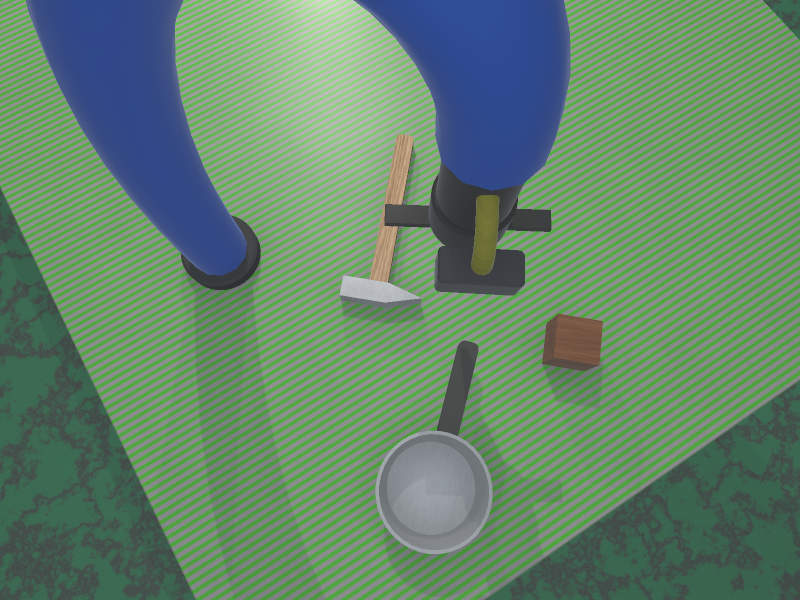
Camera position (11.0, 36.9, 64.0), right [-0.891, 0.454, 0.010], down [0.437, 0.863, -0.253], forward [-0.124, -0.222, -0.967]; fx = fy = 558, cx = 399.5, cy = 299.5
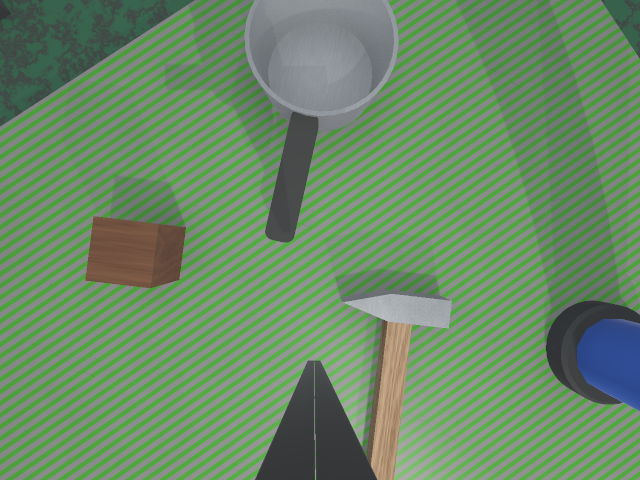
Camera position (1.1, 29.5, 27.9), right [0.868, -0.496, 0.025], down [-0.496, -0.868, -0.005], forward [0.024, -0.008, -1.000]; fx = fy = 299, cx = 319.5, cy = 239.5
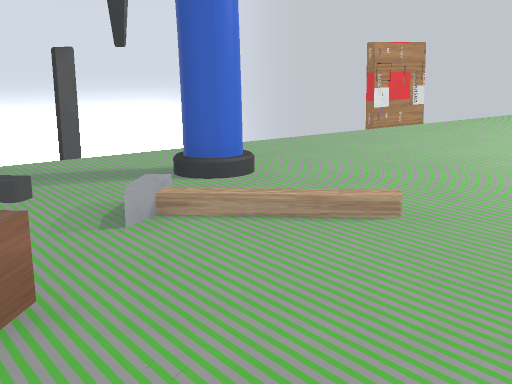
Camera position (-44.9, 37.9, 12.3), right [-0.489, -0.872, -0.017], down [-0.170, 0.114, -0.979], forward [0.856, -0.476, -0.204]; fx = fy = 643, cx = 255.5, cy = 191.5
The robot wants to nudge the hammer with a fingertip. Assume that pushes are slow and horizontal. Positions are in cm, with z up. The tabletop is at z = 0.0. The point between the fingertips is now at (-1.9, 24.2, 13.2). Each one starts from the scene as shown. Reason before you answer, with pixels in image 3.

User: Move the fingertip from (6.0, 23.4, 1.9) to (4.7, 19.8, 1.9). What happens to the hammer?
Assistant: Center of mass: (162, 197)
Path: (108, 191) to (155, 188)
Looking along the push, its line passes 0.1 cm left of the center of mass.
That leaves almost no lever to turn it.
Answer: It slides along with almost no turn.

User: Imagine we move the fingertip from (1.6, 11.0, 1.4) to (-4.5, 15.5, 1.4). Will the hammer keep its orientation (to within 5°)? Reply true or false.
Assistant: Center of mass: (162, 197)
Path: (266, 188) to (255, 209)
Looking along the push, its line passes 8.4 cm left of the center of mass.
Pushing on the left turns it clockwise.
Answer: false

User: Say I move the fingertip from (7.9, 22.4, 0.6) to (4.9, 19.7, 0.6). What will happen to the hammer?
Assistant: Center of mass: (162, 197)
Path: (114, 200) to (157, 203)
Looking along the push, its line passes 0.1 cm left of the center of mass.
That leaves almost no lever to turn it.
Answer: It slides along with almost no turn.
